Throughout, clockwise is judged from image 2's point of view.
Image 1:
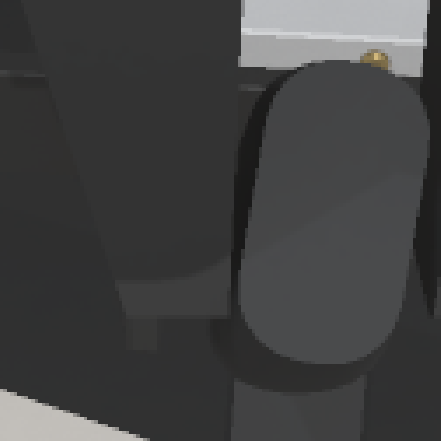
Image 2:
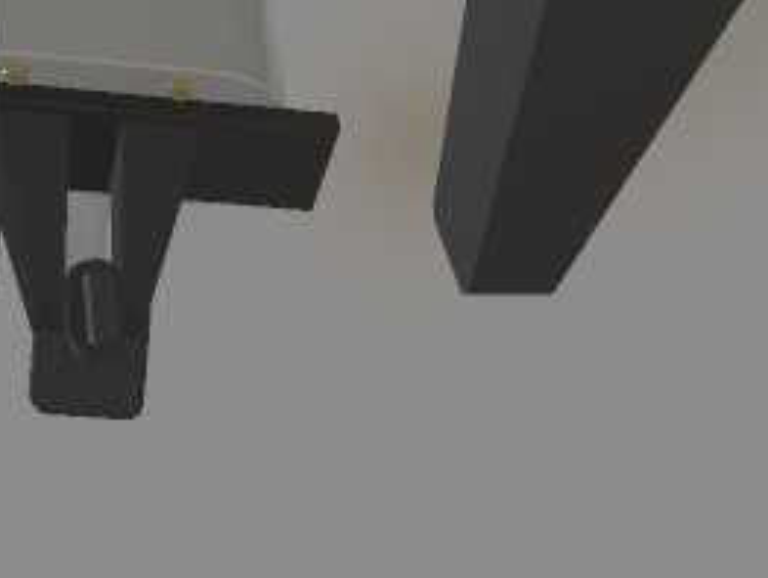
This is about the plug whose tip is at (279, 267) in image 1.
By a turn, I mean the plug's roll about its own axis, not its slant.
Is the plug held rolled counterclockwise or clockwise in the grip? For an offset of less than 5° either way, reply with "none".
Counterclockwise
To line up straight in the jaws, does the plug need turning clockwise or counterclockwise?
Clockwise
